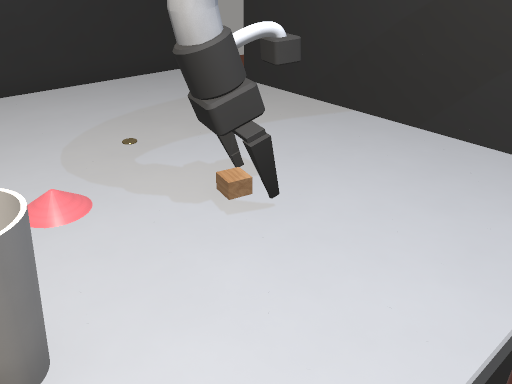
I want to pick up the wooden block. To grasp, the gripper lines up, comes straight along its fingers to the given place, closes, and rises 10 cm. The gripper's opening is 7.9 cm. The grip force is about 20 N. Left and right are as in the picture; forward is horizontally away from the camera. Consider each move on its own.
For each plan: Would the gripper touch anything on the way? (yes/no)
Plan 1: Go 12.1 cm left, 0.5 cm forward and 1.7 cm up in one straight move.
no
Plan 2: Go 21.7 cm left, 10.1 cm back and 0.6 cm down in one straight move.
yes
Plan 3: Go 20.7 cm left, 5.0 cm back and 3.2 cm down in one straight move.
yes
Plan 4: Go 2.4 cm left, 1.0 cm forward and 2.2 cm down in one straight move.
yes
